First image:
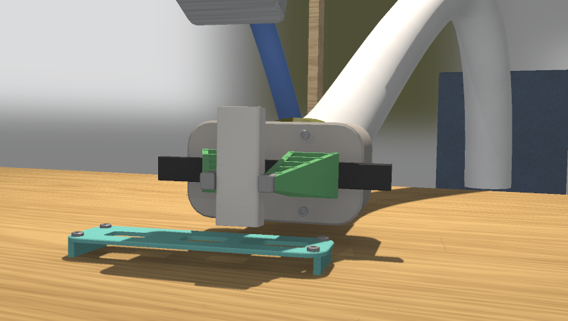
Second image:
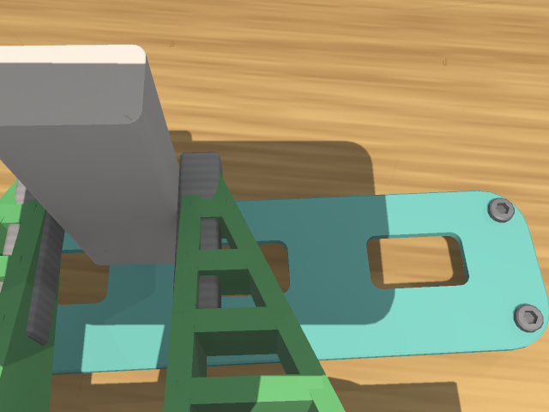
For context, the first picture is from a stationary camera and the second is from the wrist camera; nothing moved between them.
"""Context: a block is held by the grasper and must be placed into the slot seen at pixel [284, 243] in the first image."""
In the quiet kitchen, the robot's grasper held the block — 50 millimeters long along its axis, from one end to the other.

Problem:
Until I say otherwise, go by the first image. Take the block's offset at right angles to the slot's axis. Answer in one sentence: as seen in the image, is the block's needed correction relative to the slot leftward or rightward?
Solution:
Its needed correction is rightward.
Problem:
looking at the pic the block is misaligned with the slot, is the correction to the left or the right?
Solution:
to the right
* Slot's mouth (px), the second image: (58, 277)
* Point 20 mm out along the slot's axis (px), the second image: (18, 239)
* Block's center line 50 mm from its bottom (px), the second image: (57, 84)
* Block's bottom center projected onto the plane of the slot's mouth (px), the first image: (239, 243)
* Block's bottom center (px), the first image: (240, 225)
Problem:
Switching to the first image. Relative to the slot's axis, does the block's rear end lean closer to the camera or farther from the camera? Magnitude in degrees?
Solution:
Farther, 3°
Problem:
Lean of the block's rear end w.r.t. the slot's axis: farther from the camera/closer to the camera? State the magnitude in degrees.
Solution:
Farther, 3°
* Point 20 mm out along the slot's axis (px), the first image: (284, 197)
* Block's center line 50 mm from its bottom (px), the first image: (241, 108)
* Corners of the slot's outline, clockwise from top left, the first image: (257, 244), (265, 240), (309, 242), (304, 247)
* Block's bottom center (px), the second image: (144, 238)
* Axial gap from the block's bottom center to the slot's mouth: 7.8 mm
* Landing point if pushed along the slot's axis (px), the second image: (151, 252)
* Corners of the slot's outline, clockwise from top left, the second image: (12, 252), (111, 247), (106, 302), (3, 307)
